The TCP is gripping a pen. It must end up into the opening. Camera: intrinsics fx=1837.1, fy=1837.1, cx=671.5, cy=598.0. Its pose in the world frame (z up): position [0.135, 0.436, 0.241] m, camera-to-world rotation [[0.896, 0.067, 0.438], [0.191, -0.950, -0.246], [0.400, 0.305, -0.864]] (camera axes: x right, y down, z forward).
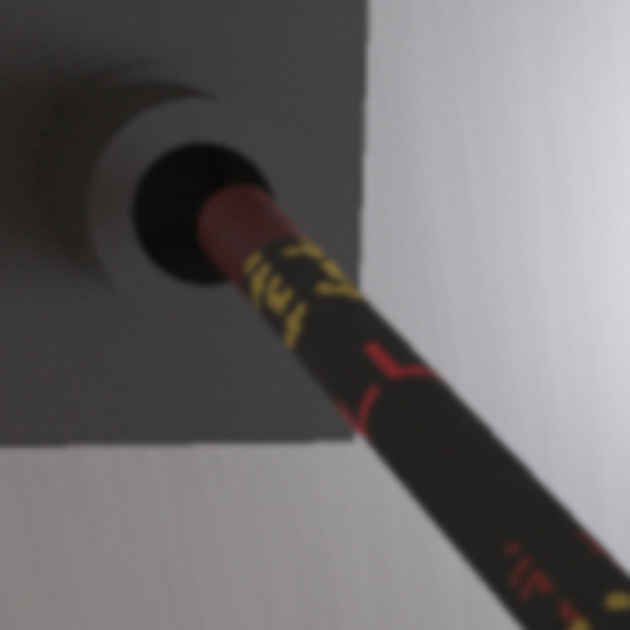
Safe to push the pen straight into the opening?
No. Swing the pen's tail end 6° left and 13° toward the top of the picture, pivoting on its leading end. Then slide it straight in.
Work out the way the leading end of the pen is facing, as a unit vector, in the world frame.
[-0.14, 0.20, -0.97]
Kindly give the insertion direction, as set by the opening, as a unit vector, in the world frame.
[0.00, 0.00, -1.00]
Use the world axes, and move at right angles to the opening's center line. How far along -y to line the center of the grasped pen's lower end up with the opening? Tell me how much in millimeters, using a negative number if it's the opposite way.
1
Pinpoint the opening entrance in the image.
(205, 215)
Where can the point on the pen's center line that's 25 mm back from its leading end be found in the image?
(325, 321)
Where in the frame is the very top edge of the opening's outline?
(199, 141)
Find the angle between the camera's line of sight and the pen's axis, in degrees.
26°
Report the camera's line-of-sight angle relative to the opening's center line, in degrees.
12°
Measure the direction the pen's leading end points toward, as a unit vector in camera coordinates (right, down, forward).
[-0.48, -0.49, 0.73]
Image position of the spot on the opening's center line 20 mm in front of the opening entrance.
(244, 241)
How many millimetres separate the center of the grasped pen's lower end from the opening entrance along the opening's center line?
Can't tell exactly when looking along the axis: probably 0 to 19 mm. A look from the side would settle it.
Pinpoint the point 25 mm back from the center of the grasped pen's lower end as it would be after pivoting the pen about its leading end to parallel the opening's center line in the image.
(294, 259)
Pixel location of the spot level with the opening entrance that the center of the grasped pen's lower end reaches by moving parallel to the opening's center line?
(212, 206)
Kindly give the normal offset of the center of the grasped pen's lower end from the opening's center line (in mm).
1 mm
